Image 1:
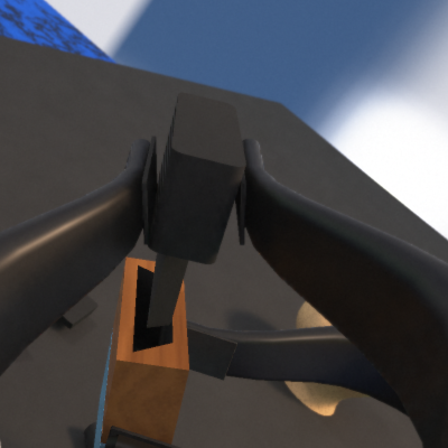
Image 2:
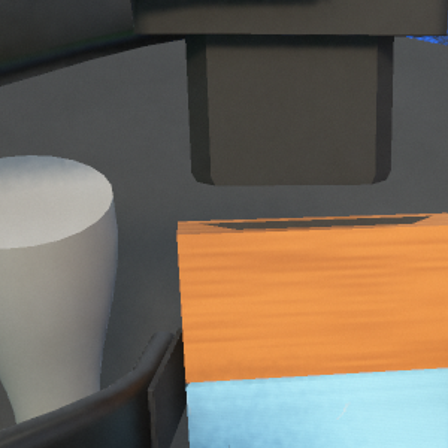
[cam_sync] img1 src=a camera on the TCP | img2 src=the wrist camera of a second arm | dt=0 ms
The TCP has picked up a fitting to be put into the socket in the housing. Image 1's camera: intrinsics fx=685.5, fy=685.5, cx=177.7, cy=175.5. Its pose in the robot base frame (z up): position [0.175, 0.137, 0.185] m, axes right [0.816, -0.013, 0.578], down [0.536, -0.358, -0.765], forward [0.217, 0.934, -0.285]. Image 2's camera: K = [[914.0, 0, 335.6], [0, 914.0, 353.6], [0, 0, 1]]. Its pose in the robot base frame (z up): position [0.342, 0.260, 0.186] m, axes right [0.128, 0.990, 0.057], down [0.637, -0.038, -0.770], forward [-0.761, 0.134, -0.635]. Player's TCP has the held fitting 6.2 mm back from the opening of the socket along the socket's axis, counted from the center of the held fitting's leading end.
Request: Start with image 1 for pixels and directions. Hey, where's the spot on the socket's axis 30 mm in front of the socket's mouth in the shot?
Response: (177, 191)
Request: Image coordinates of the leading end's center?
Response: (161, 294)
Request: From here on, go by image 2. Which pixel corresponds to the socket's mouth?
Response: (322, 223)
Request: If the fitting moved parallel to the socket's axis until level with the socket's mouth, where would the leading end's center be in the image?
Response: (294, 224)
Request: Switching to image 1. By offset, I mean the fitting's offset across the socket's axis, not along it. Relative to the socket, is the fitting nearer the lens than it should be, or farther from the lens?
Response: Nearer
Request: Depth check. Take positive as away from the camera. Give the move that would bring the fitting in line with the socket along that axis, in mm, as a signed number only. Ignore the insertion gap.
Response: +4.3
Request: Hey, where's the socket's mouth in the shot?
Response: (153, 306)
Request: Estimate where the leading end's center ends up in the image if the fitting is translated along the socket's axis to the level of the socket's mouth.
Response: (156, 317)
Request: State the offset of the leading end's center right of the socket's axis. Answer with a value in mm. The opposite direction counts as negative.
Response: 1.2
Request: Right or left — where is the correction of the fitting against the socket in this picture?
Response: Left
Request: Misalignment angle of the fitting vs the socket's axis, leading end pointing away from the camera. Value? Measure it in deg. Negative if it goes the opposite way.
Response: -1
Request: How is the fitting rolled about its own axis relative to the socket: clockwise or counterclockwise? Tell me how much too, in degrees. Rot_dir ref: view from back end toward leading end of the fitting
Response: 3° clockwise
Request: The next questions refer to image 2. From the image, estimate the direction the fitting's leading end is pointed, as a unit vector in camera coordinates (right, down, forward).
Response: [0.00, 0.95, 0.31]
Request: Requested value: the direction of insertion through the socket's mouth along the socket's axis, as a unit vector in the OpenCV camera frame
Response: [0.01, 0.96, 0.27]
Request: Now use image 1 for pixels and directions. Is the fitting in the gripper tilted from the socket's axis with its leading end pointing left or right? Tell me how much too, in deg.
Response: 3° left
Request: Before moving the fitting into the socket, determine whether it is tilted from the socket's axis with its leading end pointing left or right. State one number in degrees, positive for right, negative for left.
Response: -3
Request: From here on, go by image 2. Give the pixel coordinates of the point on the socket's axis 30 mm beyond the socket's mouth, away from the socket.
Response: (318, 16)
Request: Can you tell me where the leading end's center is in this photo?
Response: (293, 183)
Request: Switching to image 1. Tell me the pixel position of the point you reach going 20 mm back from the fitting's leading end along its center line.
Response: (182, 216)
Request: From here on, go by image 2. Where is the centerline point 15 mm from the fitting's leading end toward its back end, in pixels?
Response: (291, 79)
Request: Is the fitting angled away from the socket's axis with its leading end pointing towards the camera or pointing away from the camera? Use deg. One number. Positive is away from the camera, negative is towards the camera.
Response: 3
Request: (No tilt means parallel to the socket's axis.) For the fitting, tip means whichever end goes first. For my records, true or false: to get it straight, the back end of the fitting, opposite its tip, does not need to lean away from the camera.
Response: False
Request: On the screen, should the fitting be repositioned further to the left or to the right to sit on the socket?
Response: It should be repositioned further to the right.
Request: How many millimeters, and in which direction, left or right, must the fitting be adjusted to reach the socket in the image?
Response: 4.3 mm, right
